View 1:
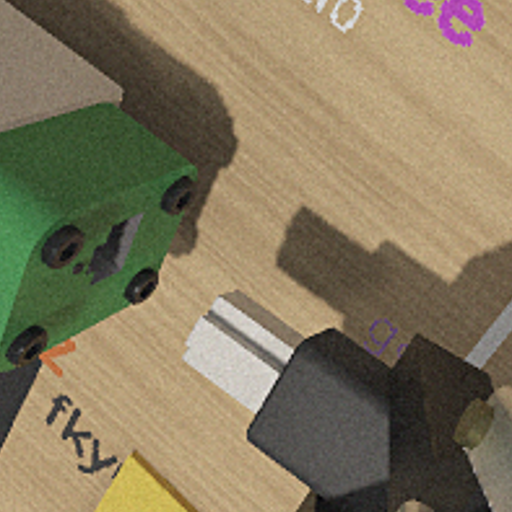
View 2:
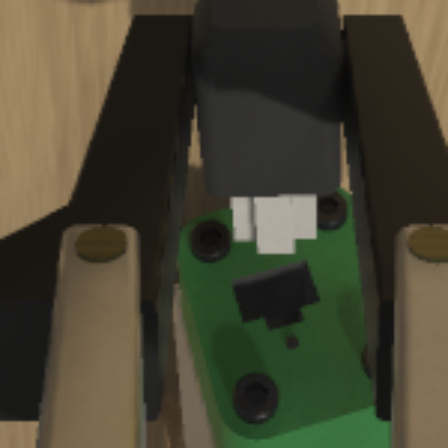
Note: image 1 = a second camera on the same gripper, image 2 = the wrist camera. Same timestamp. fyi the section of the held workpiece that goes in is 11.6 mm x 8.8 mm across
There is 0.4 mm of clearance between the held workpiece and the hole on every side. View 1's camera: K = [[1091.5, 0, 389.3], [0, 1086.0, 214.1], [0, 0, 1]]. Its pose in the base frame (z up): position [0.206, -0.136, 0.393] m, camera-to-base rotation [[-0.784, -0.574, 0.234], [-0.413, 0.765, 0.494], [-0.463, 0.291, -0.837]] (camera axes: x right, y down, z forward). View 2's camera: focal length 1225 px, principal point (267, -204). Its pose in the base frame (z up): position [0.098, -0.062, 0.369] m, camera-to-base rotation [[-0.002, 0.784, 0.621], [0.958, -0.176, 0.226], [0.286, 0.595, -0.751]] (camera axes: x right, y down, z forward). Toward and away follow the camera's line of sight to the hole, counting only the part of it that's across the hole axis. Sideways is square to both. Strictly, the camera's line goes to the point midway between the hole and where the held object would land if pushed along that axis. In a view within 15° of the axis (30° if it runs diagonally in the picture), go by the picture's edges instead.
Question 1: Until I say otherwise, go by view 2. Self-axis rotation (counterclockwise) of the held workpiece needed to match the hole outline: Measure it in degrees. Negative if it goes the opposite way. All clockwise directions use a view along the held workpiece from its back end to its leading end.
+17

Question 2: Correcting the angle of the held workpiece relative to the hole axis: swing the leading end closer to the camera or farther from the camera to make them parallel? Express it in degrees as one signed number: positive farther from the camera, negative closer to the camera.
+1

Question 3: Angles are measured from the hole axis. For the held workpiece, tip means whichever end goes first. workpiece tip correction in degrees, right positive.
-2

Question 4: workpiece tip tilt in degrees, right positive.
2

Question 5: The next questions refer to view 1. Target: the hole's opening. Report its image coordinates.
(116, 249)

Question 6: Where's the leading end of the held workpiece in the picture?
(209, 323)

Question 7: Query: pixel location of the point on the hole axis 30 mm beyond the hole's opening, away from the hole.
(264, 366)

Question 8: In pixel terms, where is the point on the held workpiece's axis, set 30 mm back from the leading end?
(370, 440)

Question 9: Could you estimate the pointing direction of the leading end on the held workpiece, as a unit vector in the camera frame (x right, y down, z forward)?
[-0.81, -0.54, 0.23]

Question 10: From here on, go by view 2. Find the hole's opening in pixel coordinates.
(275, 290)

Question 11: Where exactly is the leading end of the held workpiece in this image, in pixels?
(275, 220)

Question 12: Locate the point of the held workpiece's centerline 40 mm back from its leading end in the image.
(266, 32)

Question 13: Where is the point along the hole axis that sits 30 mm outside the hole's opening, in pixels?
(276, 175)

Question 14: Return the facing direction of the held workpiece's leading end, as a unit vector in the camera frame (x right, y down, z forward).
[0.03, 0.79, 0.61]

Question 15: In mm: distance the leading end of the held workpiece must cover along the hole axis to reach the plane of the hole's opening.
19.2 mm

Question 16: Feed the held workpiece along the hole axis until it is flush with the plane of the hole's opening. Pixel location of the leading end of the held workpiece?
(274, 291)

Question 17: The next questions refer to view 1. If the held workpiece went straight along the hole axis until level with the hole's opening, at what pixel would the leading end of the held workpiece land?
(116, 249)

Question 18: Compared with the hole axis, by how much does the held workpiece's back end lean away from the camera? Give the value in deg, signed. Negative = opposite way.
0
